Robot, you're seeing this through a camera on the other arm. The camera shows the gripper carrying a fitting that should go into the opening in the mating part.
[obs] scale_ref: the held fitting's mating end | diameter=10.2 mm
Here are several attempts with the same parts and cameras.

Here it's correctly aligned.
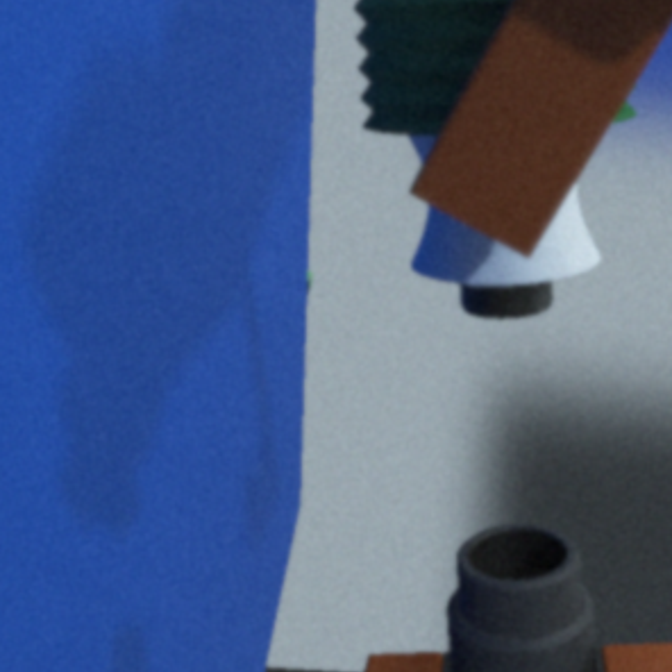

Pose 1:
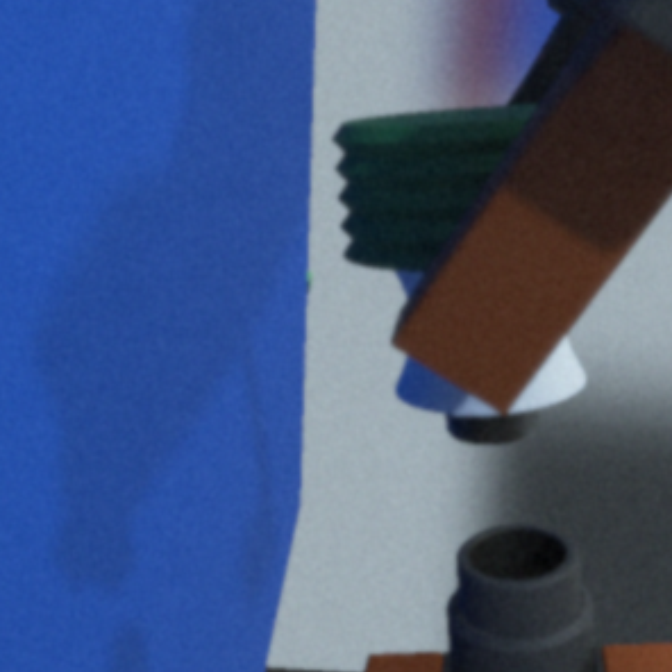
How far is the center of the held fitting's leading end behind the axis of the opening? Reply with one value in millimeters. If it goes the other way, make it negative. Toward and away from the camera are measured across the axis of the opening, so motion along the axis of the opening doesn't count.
-5
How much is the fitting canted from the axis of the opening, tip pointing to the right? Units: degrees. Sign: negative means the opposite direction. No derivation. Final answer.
1.2
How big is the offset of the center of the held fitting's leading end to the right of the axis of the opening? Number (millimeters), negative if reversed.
-2
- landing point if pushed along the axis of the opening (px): (500, 575)

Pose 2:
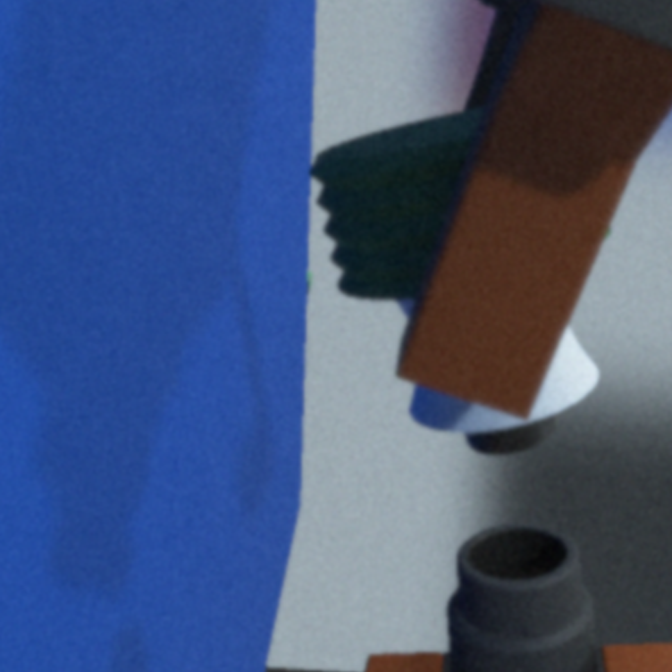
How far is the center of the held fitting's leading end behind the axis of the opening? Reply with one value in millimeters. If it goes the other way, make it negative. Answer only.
-5
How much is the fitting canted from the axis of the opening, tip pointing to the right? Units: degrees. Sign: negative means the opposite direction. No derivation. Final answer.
9.1
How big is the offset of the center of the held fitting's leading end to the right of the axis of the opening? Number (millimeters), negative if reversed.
0
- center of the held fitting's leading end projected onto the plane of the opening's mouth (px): (518, 577)

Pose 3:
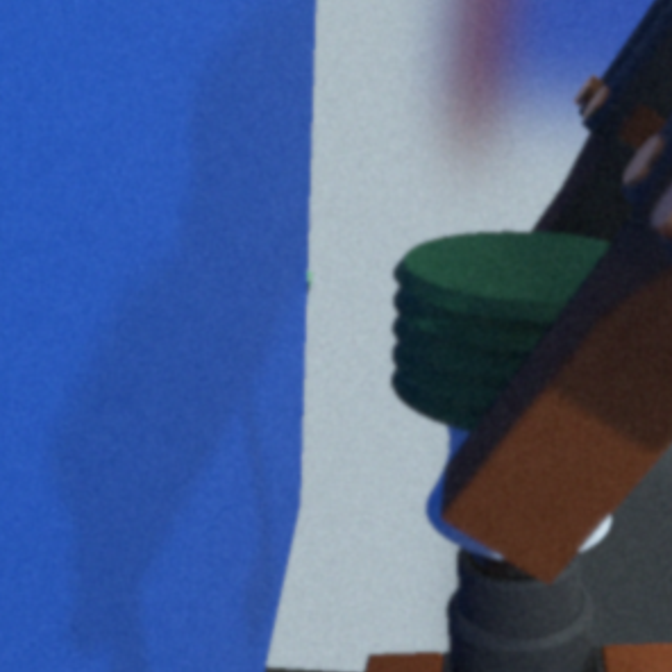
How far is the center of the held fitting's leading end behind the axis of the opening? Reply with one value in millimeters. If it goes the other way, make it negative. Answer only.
-4
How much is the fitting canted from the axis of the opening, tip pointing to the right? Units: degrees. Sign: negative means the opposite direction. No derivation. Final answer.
-5.1
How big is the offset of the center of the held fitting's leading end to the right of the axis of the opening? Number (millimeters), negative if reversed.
0
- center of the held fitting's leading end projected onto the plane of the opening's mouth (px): (516, 573)

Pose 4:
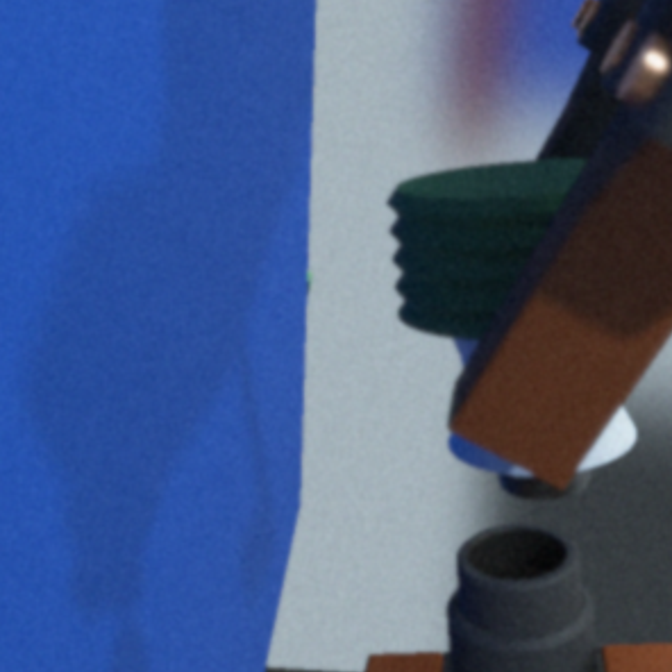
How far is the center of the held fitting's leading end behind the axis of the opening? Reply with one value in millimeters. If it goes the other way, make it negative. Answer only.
-4
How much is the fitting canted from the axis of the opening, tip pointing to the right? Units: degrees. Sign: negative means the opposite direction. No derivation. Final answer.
1.7
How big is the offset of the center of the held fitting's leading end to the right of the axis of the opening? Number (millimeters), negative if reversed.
3
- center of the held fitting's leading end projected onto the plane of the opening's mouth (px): (547, 571)

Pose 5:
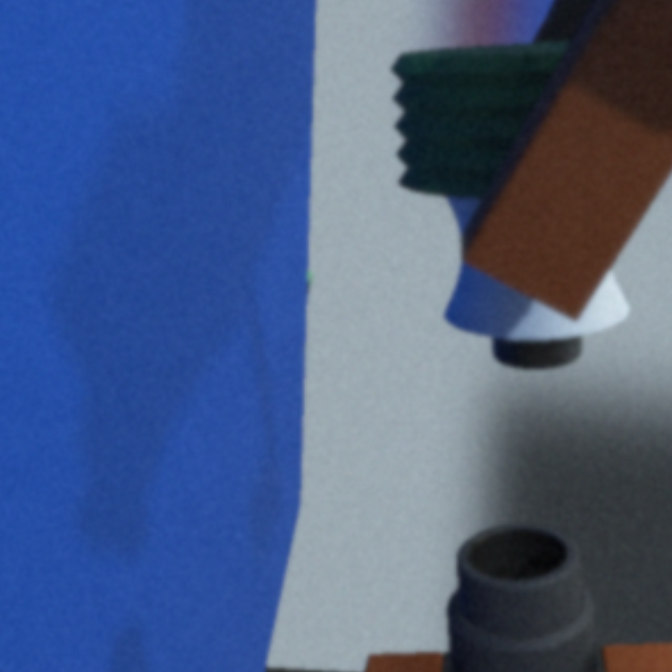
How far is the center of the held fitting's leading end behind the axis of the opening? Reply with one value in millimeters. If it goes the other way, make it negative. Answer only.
1
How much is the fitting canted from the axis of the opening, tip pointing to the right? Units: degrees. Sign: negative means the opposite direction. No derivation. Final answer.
0.0
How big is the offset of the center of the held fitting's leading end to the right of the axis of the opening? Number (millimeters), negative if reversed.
3
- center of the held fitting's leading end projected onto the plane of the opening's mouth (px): (543, 546)

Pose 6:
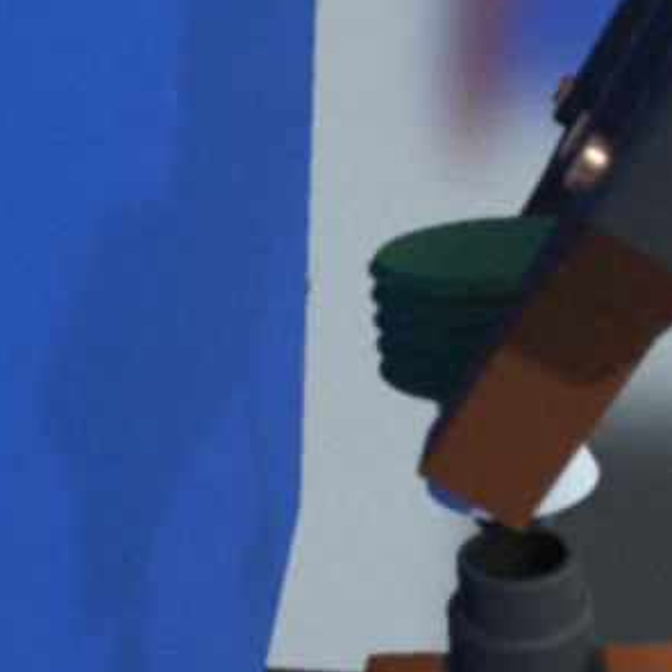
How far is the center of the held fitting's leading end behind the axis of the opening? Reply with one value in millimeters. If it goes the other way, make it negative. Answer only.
4
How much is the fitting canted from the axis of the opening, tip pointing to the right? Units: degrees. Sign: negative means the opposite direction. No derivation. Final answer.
1.6
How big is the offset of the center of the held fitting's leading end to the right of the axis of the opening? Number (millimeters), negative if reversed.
0
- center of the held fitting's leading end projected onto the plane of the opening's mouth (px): (515, 535)

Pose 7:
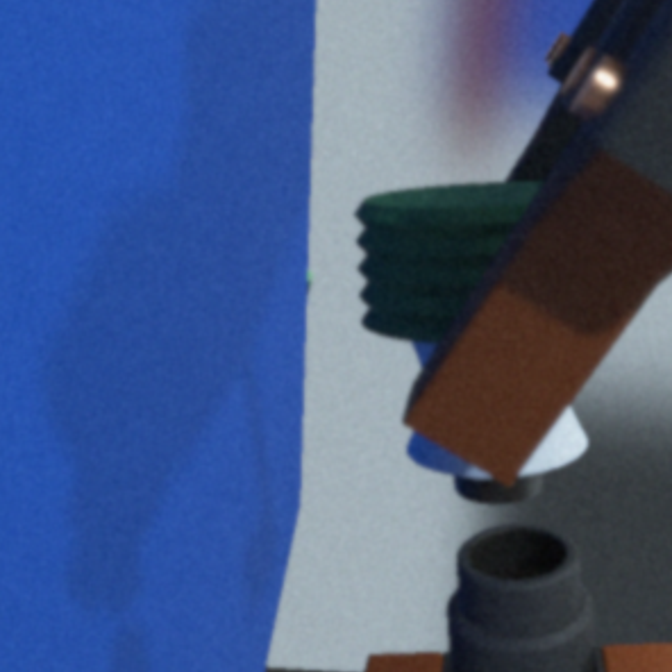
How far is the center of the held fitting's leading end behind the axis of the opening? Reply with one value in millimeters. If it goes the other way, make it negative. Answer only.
-1
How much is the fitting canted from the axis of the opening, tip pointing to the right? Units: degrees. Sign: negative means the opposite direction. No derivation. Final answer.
0.0
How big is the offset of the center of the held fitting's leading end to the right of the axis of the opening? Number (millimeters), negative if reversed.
-2
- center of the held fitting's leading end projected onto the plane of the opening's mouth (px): (501, 557)
